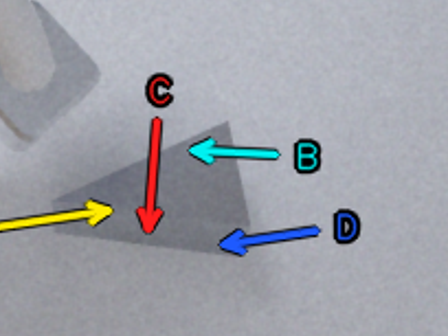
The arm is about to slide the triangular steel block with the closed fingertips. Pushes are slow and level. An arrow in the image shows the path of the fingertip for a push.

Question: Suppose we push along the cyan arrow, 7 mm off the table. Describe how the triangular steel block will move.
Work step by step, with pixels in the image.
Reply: The push goes from (275, 154) to (193, 150).
In the image, it goes mostly left.
The center of mass is at (174, 199). Projected to the push's height, it's at (172, 209).
The push's line passes above the center of mass.
Pushing left, above the center of mass, turns it counterclockwise.
Answer: It slides, and turns counterclockwise by about 40° (seen from above).
